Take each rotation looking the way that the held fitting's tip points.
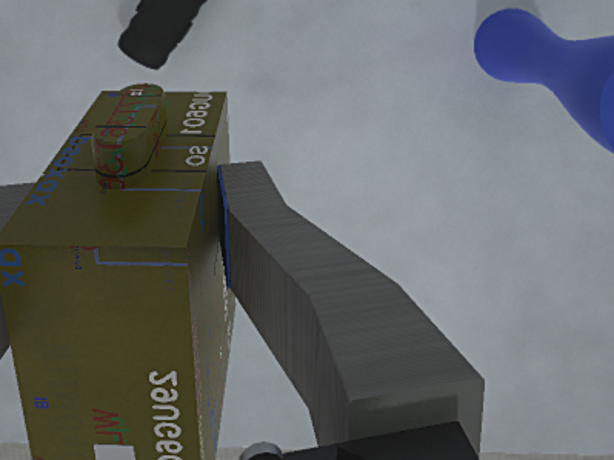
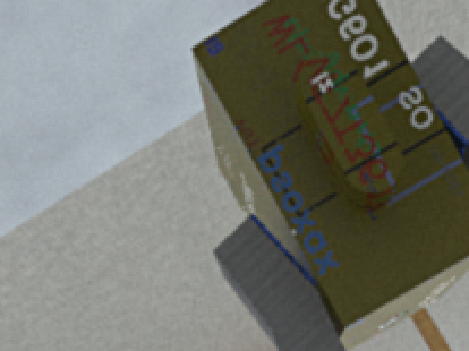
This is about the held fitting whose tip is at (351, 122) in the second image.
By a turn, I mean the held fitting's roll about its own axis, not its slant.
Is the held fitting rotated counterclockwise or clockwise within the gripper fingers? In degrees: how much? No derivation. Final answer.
13° counterclockwise
